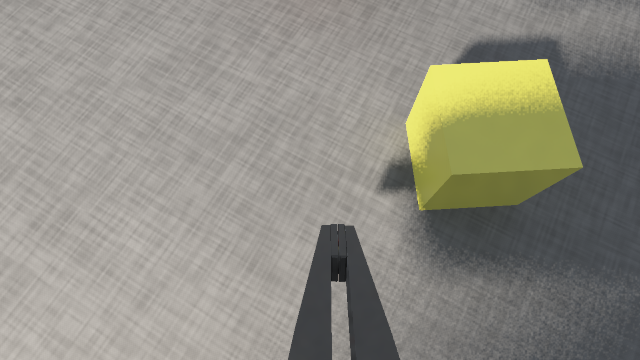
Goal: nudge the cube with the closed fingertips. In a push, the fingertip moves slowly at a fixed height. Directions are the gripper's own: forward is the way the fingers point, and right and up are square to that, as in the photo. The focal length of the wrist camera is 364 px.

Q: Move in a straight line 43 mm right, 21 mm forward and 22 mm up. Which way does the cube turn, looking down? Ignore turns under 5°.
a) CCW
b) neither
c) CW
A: a
